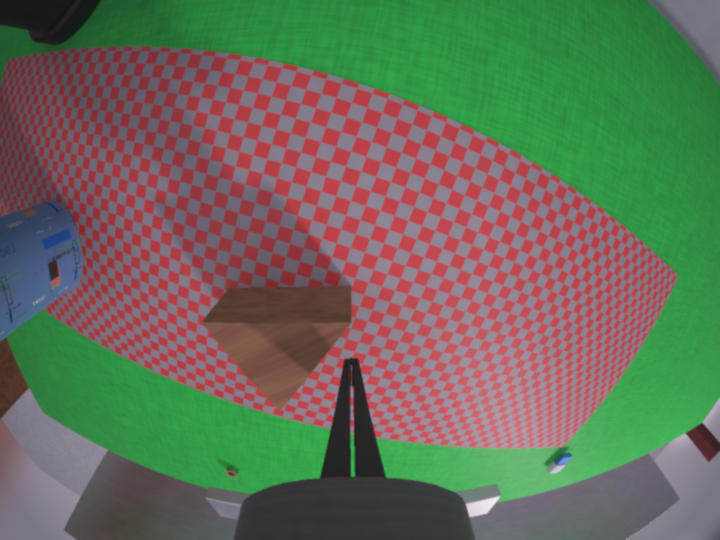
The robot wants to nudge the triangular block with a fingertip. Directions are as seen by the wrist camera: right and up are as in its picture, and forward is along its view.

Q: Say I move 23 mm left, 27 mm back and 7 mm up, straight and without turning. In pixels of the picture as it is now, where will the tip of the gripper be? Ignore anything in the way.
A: (304, 364)

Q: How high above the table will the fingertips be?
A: 39 mm

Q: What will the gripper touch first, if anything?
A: The triangular block

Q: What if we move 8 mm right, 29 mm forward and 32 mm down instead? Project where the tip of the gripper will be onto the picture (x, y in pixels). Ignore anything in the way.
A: (364, 391)

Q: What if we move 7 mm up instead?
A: (351, 351)
